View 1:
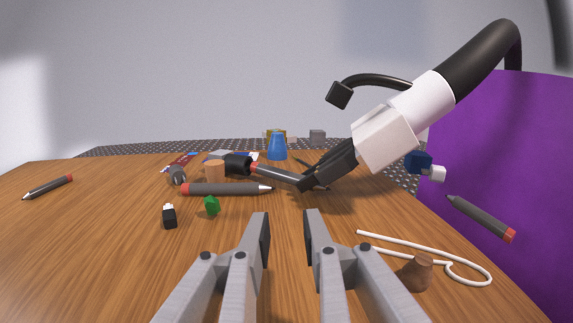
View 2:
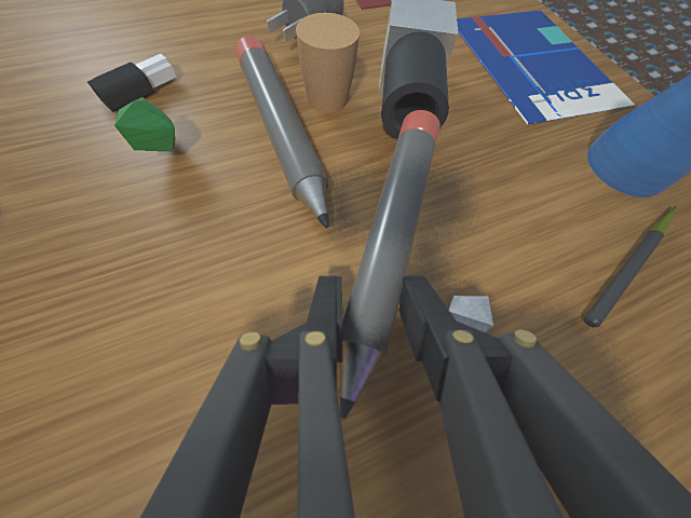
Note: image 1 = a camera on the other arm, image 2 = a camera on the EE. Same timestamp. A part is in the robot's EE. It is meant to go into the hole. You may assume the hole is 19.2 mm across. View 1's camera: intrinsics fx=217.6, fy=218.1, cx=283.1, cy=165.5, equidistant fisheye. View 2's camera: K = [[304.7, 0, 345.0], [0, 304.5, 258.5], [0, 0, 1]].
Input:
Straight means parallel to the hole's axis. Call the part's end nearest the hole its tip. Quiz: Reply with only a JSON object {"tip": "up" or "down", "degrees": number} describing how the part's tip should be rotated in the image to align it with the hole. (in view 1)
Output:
{"tip": "down", "degrees": 6}
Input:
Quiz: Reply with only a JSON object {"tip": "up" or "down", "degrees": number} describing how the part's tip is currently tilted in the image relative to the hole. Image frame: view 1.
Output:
{"tip": "up", "degrees": 6}
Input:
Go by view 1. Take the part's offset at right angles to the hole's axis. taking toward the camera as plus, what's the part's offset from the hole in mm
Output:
-4 mm
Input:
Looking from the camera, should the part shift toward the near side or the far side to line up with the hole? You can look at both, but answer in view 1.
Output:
Near side
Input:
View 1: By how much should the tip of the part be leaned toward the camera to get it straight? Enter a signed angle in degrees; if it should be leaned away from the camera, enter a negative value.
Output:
8°
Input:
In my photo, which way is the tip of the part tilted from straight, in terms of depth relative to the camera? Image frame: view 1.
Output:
Away from the camera
